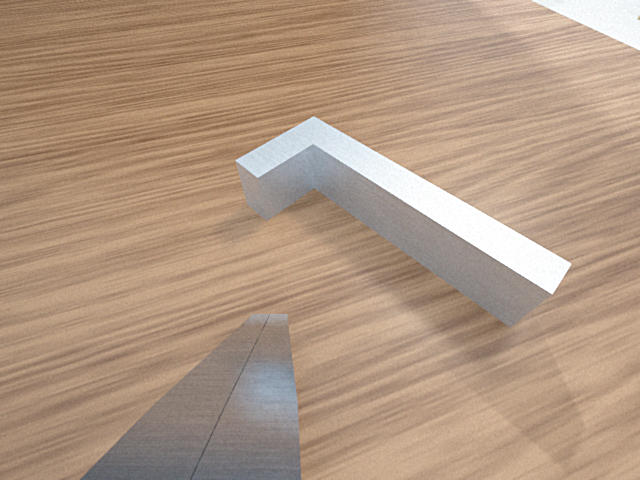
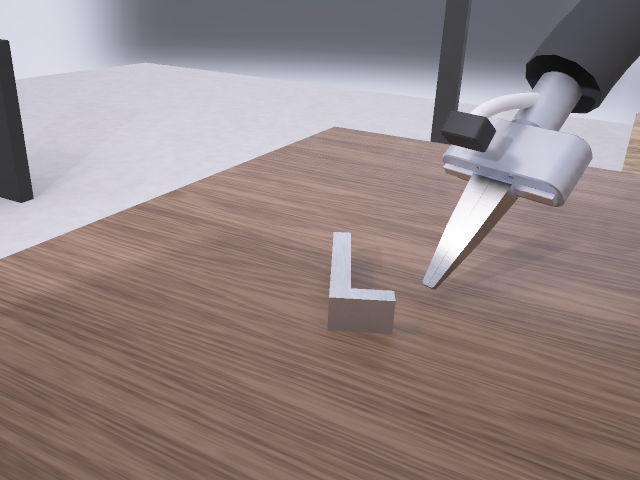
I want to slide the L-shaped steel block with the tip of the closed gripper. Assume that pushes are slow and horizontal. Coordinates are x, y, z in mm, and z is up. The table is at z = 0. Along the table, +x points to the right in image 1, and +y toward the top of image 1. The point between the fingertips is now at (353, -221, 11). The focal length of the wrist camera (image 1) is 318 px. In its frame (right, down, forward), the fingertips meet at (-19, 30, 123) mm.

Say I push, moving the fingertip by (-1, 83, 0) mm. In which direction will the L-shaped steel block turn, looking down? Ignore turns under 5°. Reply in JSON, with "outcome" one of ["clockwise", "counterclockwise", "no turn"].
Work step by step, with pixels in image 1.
The push goes from (271, 318) to (284, 173).
In image 1, it goes mostly up.
The center of mass is at (372, 200). Projected to the push's height, it's at (371, 206).
The push's line passes left of the center of mass.
Pushing up, left of the center of mass, turns it clockwise.
Answer: {"outcome": "clockwise"}
